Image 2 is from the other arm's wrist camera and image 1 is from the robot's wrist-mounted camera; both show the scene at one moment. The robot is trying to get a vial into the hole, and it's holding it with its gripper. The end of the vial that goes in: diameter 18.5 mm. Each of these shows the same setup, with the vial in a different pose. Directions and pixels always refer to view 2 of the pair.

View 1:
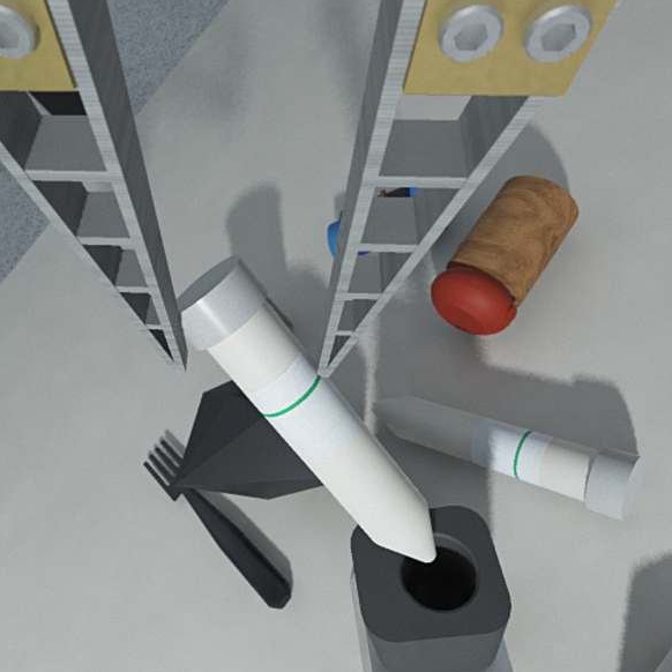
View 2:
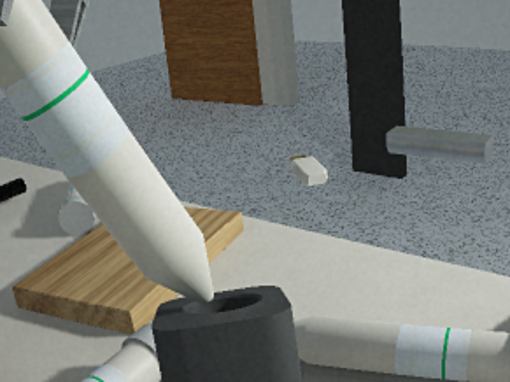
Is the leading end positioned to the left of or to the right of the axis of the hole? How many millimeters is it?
left, 4.0 mm
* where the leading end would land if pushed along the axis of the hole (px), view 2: [208, 306]

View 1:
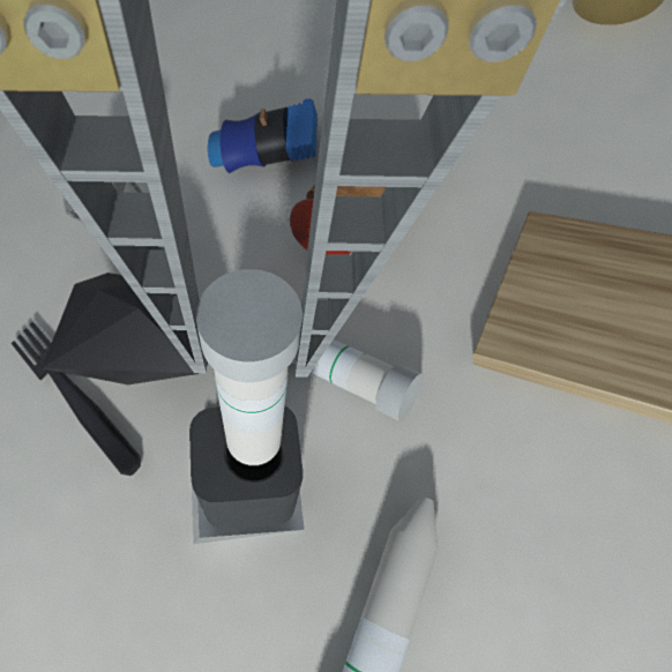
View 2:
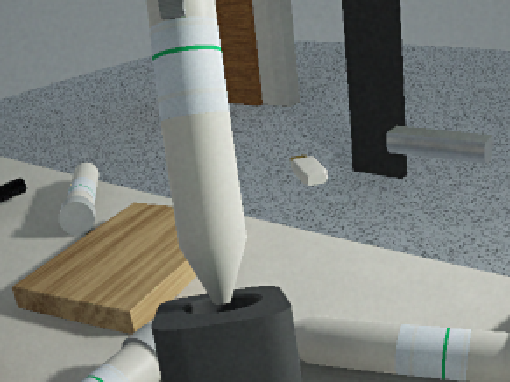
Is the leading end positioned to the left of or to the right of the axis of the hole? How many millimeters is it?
0.0 mm
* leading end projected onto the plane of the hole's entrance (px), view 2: [222, 302]

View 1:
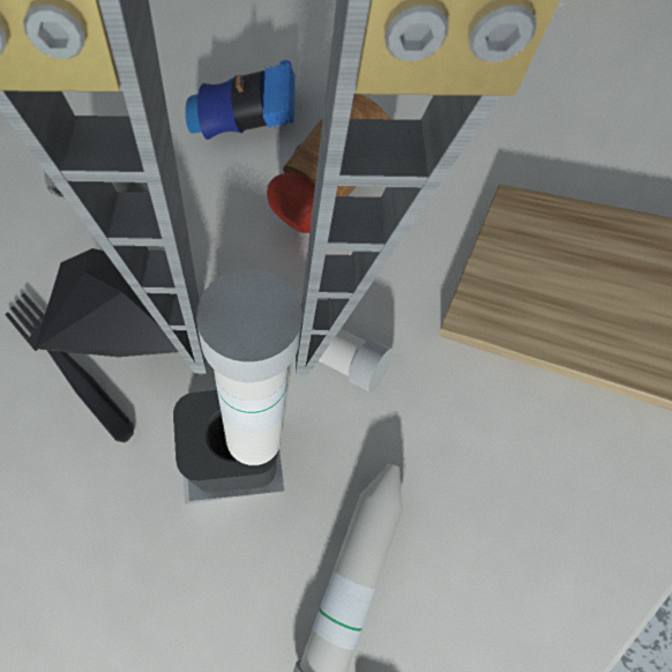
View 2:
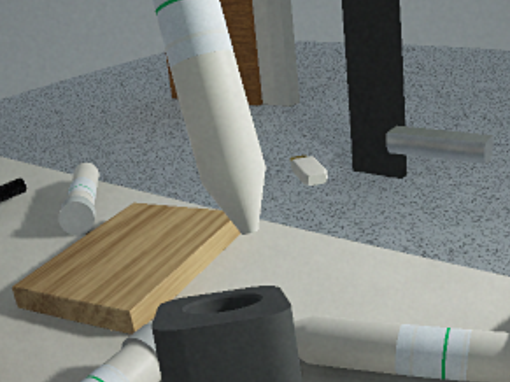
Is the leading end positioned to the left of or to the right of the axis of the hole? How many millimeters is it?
right, 10.5 mm
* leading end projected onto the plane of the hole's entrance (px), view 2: [258, 291]

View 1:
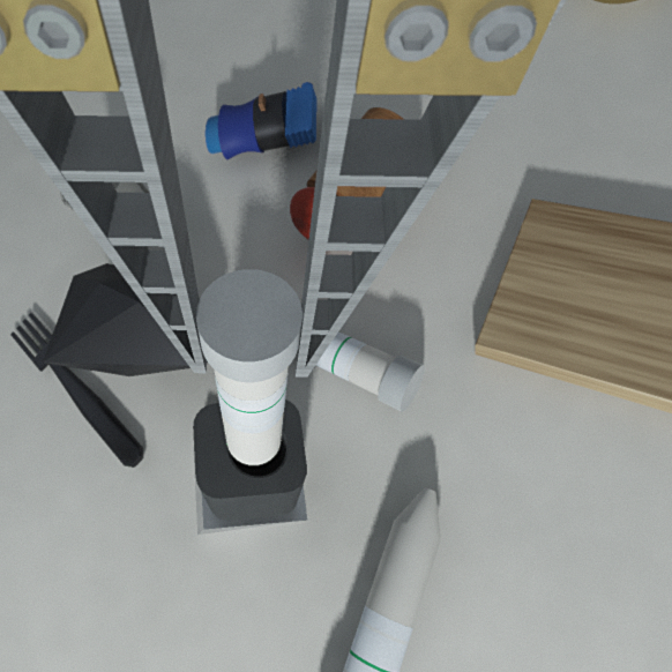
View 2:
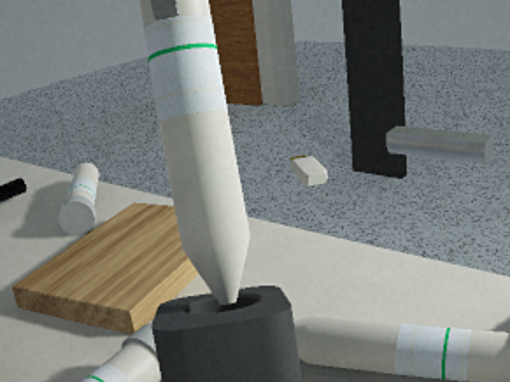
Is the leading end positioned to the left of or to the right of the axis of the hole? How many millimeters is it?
right, 1.5 mm
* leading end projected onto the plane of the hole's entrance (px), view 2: [228, 303]

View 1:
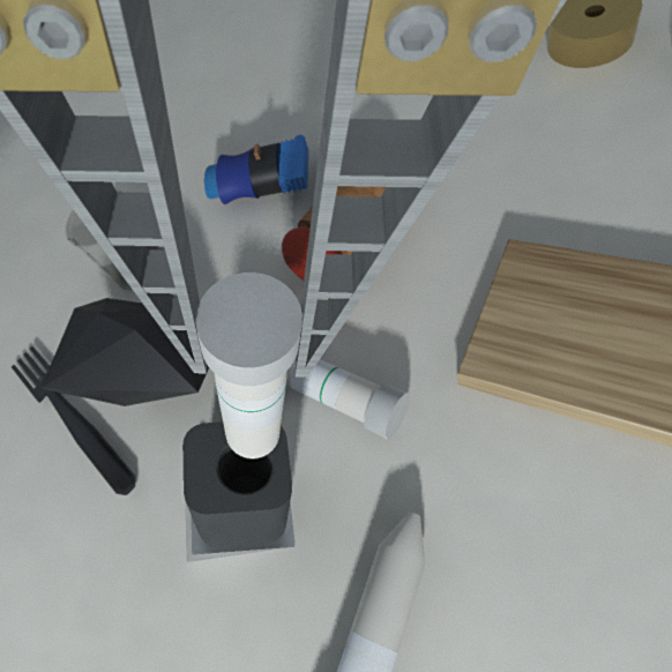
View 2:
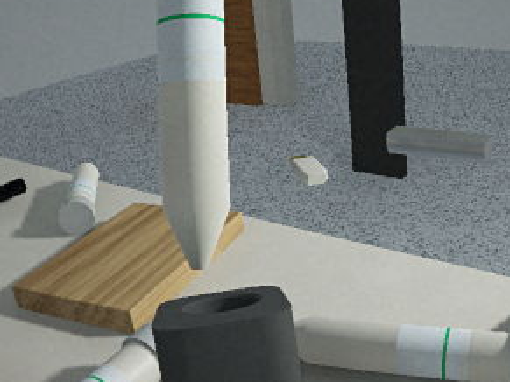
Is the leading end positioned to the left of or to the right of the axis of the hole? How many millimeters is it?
left, 4.7 mm
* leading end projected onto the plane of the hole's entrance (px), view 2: [204, 303]
